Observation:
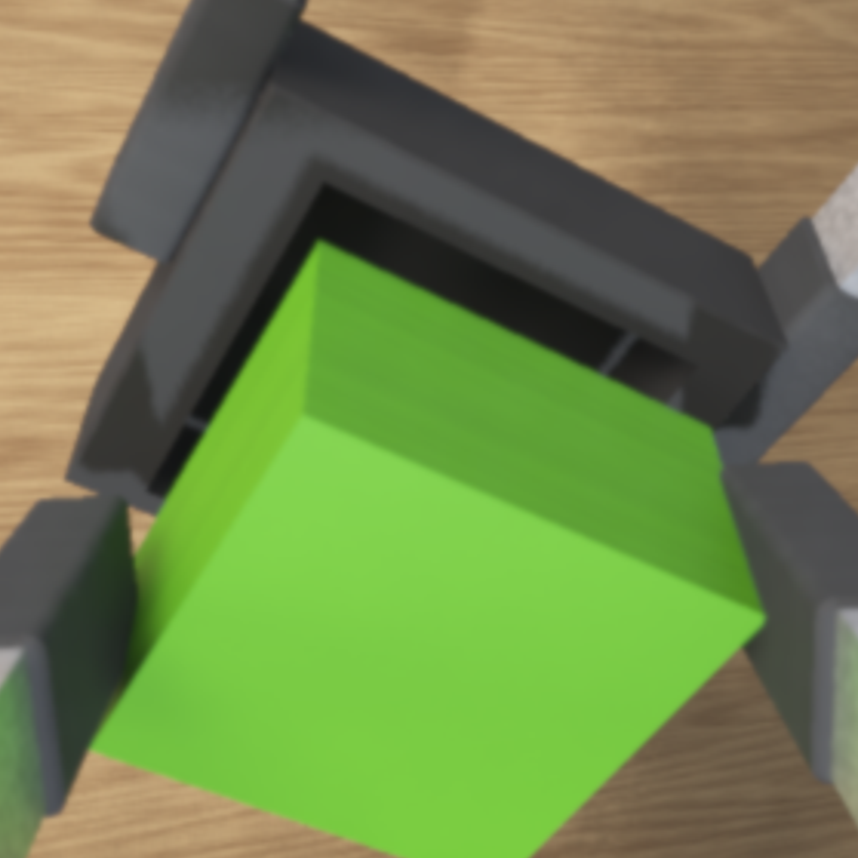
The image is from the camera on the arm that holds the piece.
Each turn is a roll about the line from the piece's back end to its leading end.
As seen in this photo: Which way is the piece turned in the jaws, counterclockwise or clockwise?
clockwise
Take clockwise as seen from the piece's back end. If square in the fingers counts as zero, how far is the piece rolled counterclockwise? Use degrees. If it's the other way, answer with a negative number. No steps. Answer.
-32
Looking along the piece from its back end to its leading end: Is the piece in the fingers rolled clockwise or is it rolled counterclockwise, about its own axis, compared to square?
clockwise
